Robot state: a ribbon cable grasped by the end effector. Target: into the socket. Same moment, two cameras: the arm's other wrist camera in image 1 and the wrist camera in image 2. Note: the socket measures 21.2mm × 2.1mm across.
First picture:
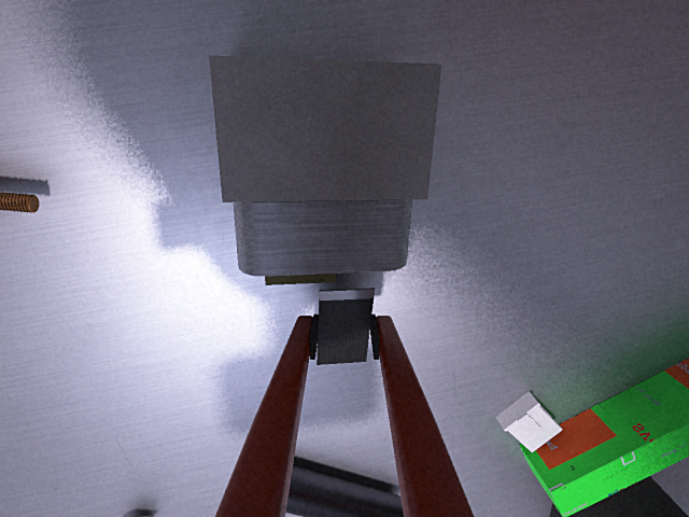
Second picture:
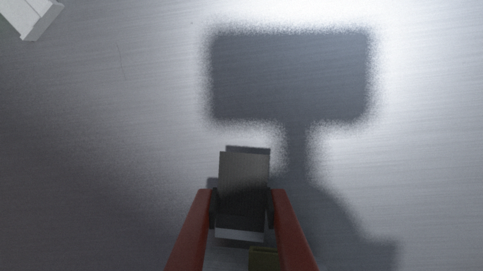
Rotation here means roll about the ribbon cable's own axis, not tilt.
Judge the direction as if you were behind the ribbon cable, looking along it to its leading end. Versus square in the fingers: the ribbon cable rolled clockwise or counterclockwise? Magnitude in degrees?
clockwise, 9 degrees
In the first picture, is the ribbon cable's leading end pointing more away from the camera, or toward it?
toward
